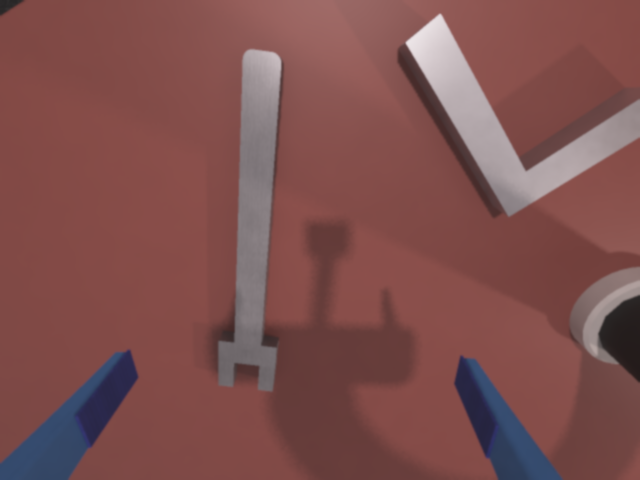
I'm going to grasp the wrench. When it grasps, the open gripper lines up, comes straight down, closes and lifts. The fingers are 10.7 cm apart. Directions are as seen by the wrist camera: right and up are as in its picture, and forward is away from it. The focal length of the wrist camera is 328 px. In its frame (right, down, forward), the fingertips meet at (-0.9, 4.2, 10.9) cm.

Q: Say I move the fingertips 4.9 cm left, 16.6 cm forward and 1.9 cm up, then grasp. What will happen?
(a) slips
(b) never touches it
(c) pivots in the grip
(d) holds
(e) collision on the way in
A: d

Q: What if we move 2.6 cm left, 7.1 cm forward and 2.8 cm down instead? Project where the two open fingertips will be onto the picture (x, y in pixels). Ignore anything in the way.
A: (160, 366) and (354, 370)

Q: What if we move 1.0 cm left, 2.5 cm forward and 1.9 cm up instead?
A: (145, 294) and (406, 298)

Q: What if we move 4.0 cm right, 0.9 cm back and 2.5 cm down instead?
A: (248, 456) and (602, 465)

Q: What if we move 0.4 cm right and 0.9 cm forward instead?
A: (160, 353) and (458, 359)

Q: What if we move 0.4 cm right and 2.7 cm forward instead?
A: (180, 339) and (439, 343)

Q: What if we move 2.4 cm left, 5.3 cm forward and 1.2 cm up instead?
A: (146, 298) and (362, 301)

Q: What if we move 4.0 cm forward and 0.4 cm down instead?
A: (184, 338) and (419, 341)
